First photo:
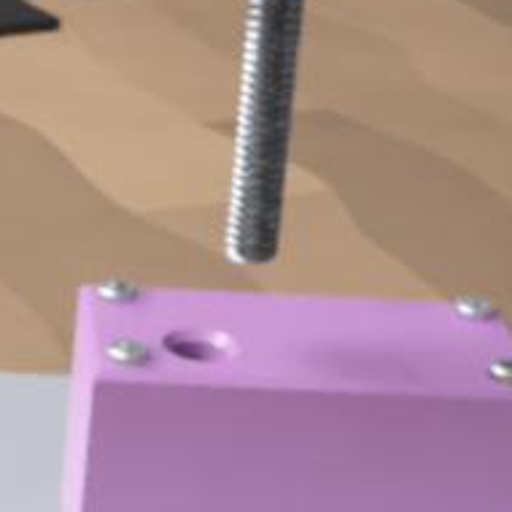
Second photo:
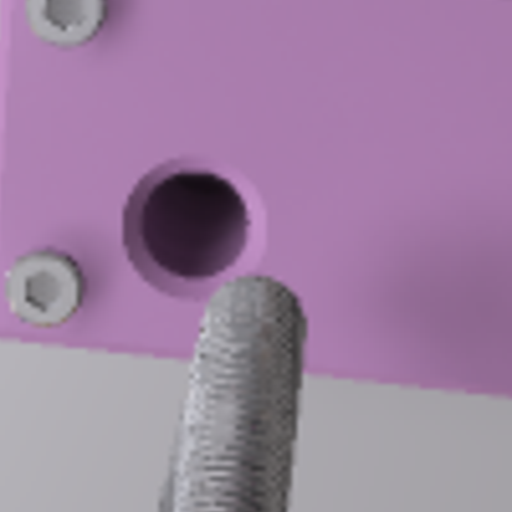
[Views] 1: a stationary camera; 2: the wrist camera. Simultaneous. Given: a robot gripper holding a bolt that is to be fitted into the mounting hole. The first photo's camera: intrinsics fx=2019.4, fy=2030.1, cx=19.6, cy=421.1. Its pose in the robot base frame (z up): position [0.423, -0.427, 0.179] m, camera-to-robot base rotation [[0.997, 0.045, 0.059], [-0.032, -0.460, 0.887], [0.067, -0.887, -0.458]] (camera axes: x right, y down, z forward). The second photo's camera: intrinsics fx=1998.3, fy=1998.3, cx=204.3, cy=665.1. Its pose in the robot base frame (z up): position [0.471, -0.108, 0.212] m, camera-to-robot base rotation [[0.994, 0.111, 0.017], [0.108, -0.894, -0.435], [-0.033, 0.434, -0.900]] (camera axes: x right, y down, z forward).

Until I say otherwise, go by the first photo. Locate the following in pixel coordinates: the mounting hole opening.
(200, 344)
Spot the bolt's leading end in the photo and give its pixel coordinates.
(251, 254)
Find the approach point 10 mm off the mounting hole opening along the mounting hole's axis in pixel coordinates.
(207, 284)
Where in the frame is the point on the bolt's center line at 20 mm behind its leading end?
(263, 129)
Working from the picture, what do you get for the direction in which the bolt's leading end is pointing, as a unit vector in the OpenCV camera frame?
[-0.03, 0.84, 0.54]
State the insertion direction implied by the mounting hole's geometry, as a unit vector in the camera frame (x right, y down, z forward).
[-0.07, 0.89, 0.46]
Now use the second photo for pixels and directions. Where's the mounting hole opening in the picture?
(194, 229)
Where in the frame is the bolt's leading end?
(255, 322)
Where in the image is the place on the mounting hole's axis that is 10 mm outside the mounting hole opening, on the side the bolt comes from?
(189, 260)
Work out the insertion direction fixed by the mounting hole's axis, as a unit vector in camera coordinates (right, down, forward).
[0.03, -0.43, 0.90]
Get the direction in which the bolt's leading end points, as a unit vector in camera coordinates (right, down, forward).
[0.08, -0.51, 0.86]
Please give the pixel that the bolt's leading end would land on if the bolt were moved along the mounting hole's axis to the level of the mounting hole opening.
(257, 267)
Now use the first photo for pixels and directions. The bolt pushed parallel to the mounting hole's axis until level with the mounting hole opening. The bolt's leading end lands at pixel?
(238, 353)
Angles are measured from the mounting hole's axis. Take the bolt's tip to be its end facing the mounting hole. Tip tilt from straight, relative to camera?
5.7° away from the camera.
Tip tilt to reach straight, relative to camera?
5.7° toward the camera.
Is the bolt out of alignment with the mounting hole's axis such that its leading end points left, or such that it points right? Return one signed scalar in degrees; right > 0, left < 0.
+1.4
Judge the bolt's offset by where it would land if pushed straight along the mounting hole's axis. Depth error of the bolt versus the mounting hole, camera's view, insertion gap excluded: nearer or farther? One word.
nearer
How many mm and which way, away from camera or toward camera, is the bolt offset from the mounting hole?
1.5 mm toward the camera.
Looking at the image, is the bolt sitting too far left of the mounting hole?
No
